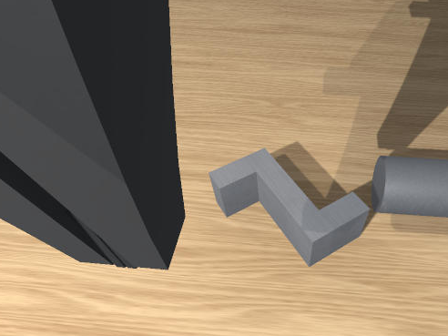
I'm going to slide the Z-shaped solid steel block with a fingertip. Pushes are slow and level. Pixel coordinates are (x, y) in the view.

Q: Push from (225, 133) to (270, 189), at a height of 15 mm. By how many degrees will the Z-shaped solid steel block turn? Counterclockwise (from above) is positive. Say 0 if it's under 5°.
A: 0
